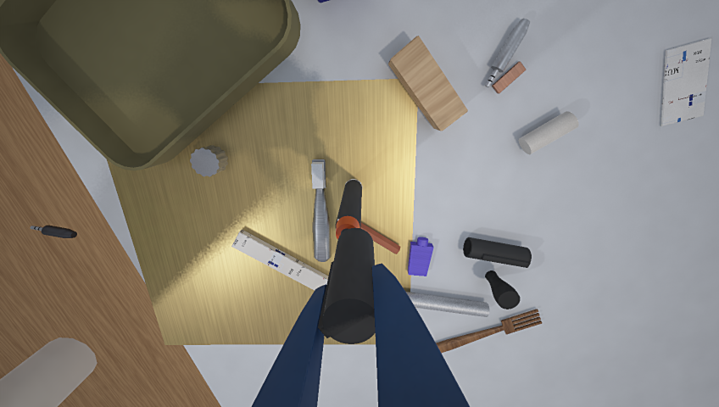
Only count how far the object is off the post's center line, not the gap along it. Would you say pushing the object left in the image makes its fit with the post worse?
No
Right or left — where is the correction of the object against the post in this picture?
Left
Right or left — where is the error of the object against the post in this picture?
Right
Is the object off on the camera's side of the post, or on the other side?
the camera's side
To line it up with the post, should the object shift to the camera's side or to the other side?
the other side
